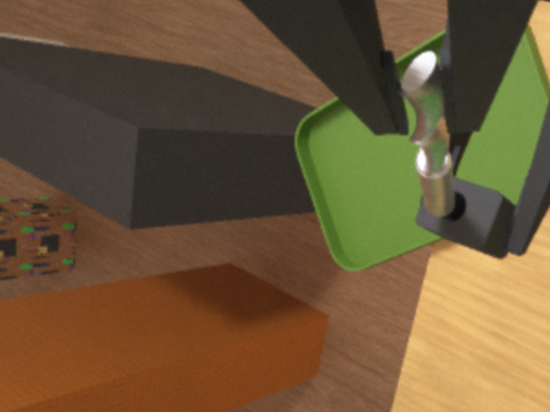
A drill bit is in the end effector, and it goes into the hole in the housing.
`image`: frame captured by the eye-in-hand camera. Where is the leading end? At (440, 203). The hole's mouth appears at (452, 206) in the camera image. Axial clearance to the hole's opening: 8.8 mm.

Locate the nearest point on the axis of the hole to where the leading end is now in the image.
(441, 199)
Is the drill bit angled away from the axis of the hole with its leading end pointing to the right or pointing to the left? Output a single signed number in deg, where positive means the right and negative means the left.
-21
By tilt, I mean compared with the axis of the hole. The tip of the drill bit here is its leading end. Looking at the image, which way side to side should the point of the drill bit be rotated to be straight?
Right
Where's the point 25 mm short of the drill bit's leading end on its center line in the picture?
(435, 176)
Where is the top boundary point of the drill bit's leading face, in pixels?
(440, 191)
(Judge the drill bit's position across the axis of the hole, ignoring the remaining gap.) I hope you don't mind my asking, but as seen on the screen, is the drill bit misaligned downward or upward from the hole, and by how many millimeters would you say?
Downward, 1.0 mm
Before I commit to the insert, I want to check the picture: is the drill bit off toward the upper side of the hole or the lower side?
It's off toward the lower side in the picture.
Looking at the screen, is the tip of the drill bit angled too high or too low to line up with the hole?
Too low
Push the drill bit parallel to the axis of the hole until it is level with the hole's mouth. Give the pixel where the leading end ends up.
(450, 209)
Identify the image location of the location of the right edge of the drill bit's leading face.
(451, 203)
